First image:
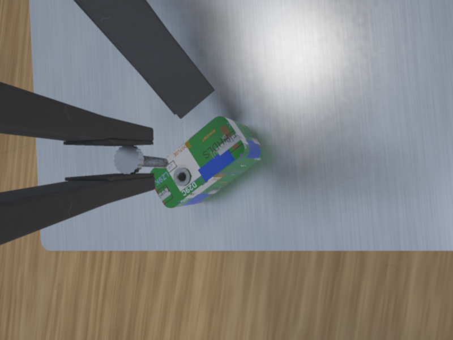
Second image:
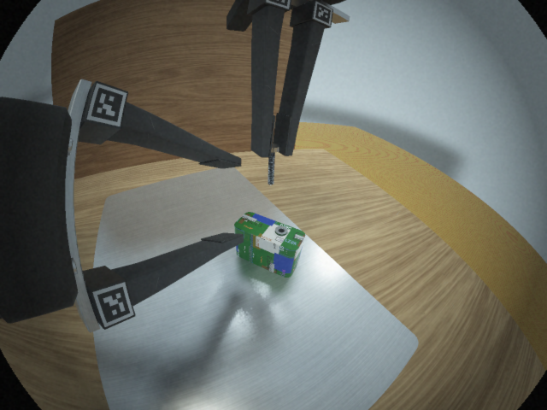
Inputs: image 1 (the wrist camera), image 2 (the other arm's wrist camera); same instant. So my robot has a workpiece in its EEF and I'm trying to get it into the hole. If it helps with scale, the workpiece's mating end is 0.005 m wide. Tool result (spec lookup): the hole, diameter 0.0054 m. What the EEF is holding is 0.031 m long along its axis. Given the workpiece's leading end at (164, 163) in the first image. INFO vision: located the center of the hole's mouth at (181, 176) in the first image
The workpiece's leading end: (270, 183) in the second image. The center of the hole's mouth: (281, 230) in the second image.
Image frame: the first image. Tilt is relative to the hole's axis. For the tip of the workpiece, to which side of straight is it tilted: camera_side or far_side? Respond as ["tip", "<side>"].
["tip", "far_side"]

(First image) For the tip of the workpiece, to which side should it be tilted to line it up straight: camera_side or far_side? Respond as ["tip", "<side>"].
["tip", "camera_side"]

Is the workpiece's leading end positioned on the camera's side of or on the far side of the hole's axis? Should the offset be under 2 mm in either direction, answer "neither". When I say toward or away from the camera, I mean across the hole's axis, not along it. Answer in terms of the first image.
camera's side
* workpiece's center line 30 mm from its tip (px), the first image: (127, 159)
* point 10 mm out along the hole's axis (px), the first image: (172, 177)
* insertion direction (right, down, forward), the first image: [0.37, 0.02, 0.93]
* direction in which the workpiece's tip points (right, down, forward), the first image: [0.33, 0.04, 0.94]
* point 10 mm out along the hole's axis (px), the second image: (282, 221)
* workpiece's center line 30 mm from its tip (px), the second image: (272, 147)
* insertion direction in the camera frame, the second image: [-0.09, 0.82, 0.56]
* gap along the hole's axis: 40.8 mm
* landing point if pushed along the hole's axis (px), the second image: (267, 223)
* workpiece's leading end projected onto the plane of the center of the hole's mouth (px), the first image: (201, 165)

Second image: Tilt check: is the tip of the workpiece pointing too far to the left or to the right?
right

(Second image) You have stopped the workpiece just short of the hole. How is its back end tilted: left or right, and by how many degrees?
Left, 2°

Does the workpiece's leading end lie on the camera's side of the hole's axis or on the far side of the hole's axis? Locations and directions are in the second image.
far side

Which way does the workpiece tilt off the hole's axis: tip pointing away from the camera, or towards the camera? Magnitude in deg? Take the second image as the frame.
towards, 2 degrees
